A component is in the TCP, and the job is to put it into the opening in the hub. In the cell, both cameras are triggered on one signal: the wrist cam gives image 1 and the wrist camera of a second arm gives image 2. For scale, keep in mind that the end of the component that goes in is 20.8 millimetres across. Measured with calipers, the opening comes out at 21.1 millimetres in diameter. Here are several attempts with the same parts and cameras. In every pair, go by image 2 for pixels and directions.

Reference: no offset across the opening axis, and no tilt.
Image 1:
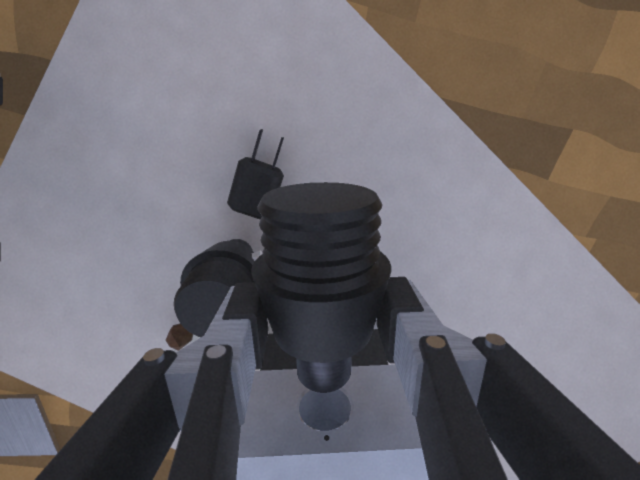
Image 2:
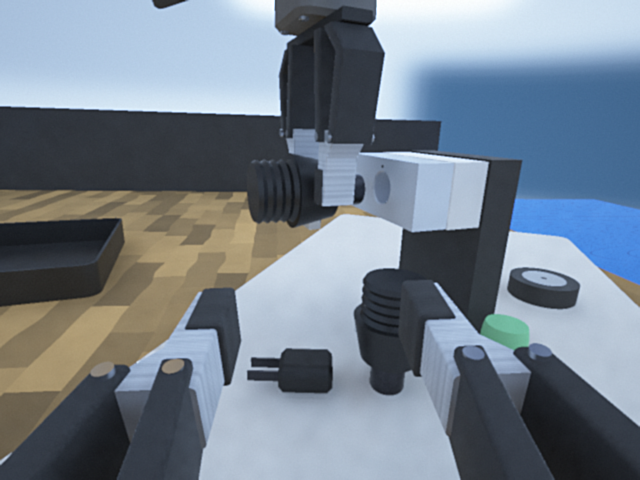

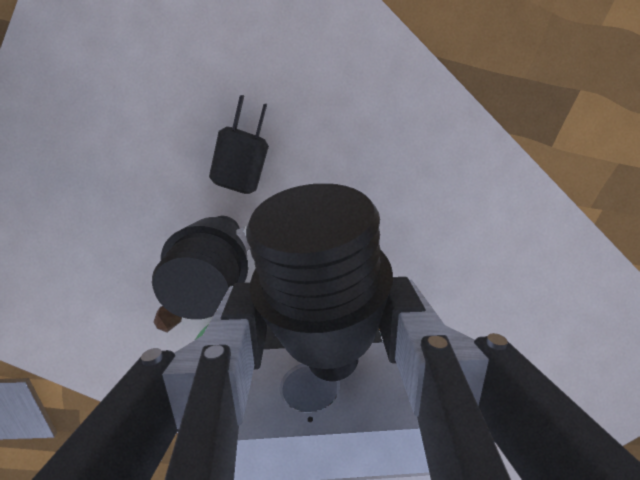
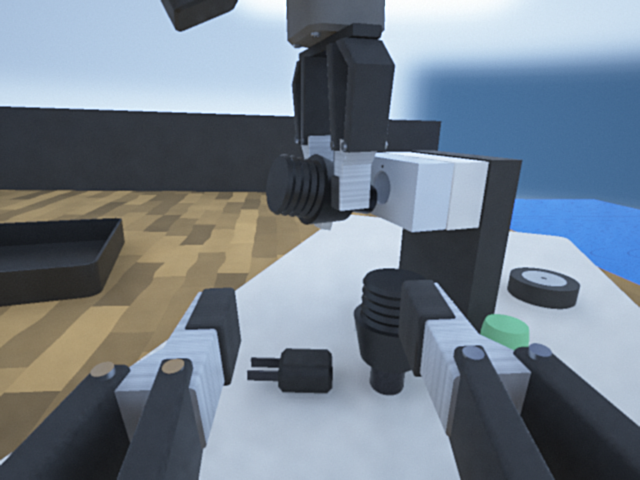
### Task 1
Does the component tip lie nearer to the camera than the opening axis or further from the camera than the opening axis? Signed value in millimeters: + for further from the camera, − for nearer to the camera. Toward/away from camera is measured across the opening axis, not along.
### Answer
11.3
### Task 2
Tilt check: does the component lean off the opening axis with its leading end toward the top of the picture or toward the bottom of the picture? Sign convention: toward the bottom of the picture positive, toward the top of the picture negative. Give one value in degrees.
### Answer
10
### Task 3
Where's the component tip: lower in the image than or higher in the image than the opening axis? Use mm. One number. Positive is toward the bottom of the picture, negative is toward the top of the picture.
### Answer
7.7
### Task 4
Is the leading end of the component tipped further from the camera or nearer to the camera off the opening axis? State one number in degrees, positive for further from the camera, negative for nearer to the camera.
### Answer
7
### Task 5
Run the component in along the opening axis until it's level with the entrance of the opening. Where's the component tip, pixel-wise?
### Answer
[373, 199]

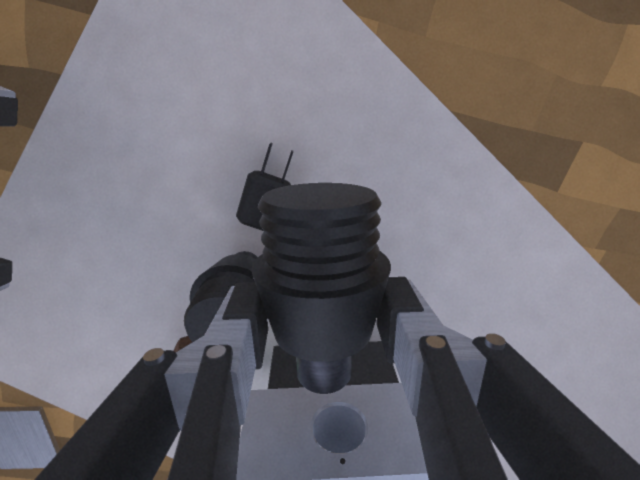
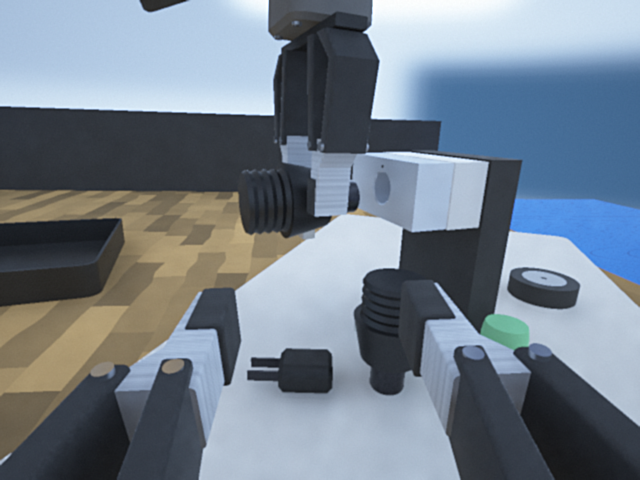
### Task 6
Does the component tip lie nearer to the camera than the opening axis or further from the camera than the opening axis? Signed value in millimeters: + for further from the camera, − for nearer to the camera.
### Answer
-4.5
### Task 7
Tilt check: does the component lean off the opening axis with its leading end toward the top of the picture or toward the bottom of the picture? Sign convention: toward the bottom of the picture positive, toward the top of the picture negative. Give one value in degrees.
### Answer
-1
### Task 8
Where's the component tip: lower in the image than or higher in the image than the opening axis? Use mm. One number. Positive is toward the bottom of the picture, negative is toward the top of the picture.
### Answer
4.6
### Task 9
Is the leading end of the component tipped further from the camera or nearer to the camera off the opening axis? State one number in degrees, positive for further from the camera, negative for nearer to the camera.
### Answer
0
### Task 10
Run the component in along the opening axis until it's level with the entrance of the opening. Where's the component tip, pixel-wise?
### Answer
[384, 194]
